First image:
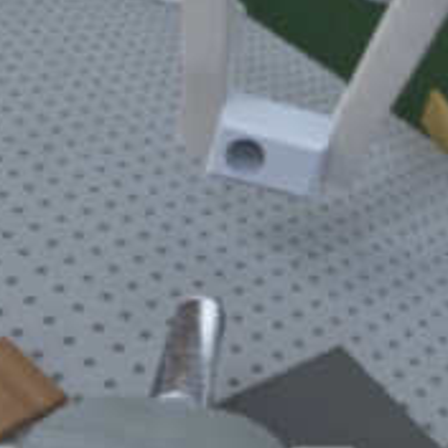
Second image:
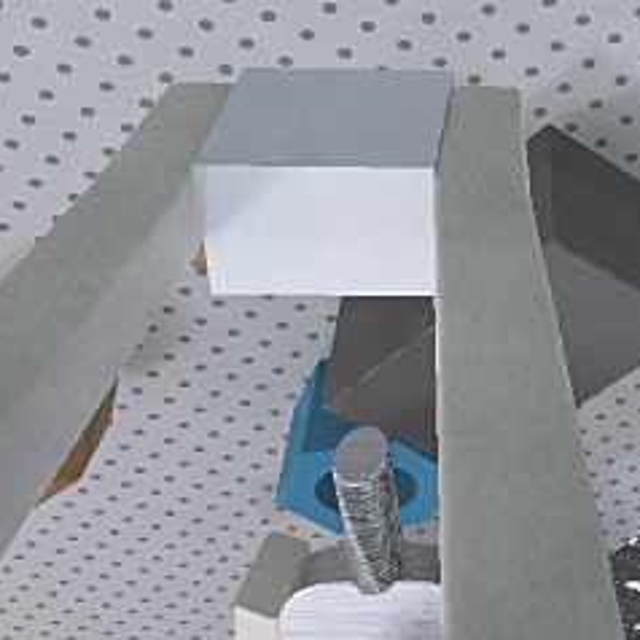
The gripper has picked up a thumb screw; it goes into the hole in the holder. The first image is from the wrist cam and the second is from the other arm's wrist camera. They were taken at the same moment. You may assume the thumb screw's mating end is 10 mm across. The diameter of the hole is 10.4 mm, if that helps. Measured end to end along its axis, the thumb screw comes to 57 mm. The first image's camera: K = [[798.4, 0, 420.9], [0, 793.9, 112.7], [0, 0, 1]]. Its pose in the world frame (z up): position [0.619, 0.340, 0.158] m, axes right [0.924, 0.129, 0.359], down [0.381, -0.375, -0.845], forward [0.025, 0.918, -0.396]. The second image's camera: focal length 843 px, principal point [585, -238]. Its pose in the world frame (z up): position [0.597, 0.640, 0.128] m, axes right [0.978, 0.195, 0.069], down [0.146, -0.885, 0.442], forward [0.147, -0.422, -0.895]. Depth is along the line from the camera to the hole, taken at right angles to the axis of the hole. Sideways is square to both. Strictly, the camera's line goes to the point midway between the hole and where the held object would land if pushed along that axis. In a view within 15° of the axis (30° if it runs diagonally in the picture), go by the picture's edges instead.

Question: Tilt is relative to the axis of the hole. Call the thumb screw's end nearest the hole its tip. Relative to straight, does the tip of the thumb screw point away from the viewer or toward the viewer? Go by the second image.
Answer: away
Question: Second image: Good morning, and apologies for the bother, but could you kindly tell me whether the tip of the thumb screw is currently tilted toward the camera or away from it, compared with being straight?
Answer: Away
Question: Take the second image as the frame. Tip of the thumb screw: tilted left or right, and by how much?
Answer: Left by 3°
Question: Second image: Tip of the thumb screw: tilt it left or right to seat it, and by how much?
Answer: Right by 3°
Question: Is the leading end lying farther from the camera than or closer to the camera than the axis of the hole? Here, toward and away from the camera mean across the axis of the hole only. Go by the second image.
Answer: Farther
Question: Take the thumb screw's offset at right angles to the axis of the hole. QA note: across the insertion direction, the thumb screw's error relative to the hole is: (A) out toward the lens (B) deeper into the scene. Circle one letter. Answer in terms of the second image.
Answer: B
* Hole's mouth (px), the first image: [245, 156]
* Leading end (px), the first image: [200, 315]
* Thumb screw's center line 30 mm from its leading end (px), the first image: [174, 419]
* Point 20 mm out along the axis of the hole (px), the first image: [232, 188]
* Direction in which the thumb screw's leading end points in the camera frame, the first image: [-0.12, -0.32, 0.94]
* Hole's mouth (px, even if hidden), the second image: [304, 247]
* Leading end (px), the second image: [360, 453]
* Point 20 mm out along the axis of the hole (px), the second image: [315, 348]
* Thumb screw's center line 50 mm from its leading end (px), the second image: [389, 633]
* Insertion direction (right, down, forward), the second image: [0.03, -0.94, -0.33]
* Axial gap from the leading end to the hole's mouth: 59 mm
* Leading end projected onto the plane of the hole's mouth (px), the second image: [338, 192]
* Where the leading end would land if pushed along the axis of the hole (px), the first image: [245, 190]
